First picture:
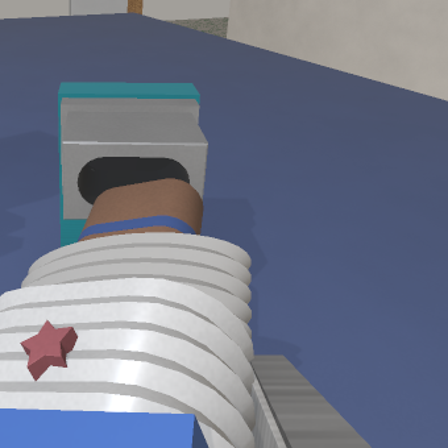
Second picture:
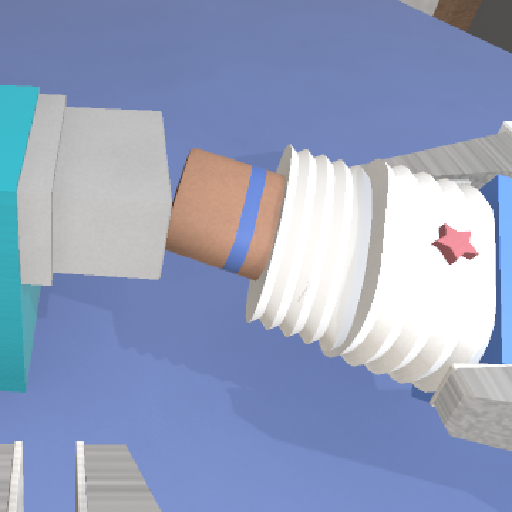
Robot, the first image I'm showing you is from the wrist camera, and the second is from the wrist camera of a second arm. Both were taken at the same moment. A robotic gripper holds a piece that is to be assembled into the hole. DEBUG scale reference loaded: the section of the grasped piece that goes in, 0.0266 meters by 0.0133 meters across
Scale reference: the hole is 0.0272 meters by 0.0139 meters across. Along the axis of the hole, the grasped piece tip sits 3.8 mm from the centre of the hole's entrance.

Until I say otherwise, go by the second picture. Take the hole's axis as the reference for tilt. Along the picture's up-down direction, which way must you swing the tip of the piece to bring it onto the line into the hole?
Downward
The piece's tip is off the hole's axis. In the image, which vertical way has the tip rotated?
Up
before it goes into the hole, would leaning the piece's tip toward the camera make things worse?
no
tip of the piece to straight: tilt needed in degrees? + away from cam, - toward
-6°
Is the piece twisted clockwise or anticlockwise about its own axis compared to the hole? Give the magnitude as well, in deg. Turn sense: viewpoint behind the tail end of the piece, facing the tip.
Anticlockwise, 21 degrees
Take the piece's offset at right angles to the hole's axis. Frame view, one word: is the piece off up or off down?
down
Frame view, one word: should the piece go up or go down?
up
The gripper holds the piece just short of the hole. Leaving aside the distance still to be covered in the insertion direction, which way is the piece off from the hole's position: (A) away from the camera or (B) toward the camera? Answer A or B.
A
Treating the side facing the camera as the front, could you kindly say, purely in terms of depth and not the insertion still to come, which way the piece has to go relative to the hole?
Toward the front
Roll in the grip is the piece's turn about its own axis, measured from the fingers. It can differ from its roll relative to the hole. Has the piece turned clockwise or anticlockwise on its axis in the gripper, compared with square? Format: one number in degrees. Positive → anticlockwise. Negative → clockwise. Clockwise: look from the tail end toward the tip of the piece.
+22
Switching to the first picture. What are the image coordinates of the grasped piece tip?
[147, 205]
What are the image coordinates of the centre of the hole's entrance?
[133, 183]
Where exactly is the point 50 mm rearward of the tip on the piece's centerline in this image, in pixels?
[93, 399]
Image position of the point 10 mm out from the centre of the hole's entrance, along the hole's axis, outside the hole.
[136, 203]
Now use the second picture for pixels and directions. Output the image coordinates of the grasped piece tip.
[175, 196]
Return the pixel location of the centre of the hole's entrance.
[161, 190]
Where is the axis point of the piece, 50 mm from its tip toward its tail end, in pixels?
[398, 269]
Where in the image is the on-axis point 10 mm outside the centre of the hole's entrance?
[206, 193]
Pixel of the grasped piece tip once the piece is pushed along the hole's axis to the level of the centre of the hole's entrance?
[158, 195]
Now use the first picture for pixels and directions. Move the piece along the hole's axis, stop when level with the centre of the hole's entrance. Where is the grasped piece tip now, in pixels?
[146, 197]
